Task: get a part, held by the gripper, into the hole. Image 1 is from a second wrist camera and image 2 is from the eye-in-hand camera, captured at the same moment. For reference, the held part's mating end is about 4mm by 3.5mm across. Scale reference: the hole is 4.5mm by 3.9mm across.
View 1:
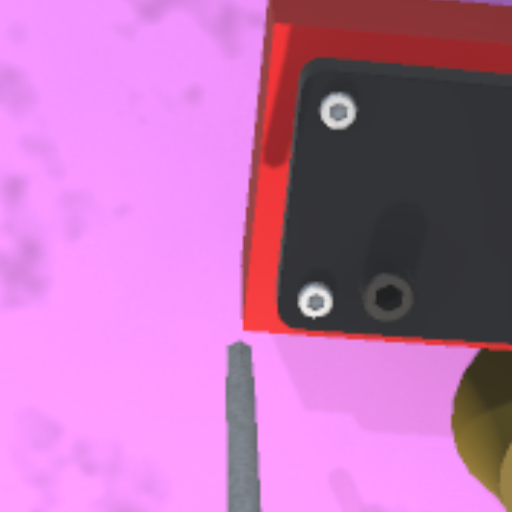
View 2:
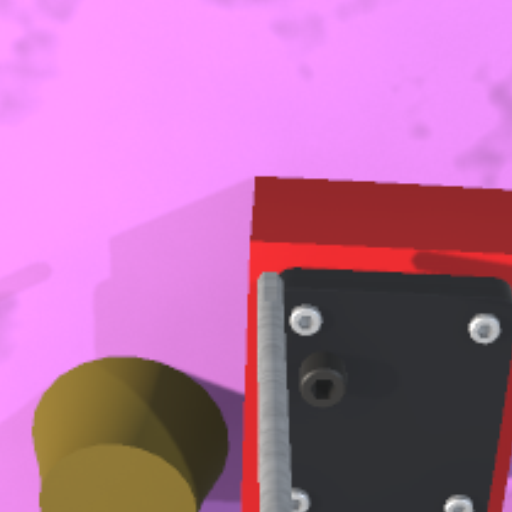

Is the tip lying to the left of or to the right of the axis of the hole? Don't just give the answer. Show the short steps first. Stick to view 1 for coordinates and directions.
Tip at (239, 352), hole at (389, 298)
Gap along the axis ≈ 1.8 mm
Pushed straight in, it lands at (239, 346)
Its miss has a component of 155.0 px to the left
Scale that way ≈ 6.87 px/mm
Offset = 155.0 / 6.87 = 22.6 mm
Final answer: left
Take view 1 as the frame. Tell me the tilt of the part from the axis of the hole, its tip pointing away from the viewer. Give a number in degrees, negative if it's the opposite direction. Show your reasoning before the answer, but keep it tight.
Tip at (239, 352)
30 mm back along its center line: (242, 445)
If it were straight, that would be at (241, 452)
The difference has a component of 7.2 px toward the viewer
At about 6.73 px/mm, that's 7.2 / 6.73 = 1.1 mm
Its back end leans asin(1.1 / 30) = 2° that way, so its tip points away from the viewer
Final answer: 2
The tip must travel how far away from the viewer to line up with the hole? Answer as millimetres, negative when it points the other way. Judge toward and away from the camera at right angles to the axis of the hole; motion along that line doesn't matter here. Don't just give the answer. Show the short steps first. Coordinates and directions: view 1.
View 1: tip at (239, 352), hole at (389, 298)
View 2: tip at (269, 280), hole at (323, 389)
Let g be the gap along the axis, d the offset away from view 1's camera, and s the offset to the right in view 1
s ≈ -22.6 mm
In view 1 it looks 2.7 mm out along the axis: 0.42 g + 0.9 d + 0.1 s = 2.7
In view 2 it looks -17.2 mm out along the axis: 0.54 g + 0.12 d + 0.83 s = -17.2
Solving: g = 1.9 mm, d = 4.6 mm
Final answer: -4.6
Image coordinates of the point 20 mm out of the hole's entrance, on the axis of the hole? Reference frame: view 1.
(403, 358)
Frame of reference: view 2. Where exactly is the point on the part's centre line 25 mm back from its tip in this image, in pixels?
(271, 365)
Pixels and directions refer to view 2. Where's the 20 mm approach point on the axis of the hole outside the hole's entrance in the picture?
(324, 460)
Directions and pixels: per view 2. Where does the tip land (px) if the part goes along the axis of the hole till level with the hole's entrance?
(269, 275)
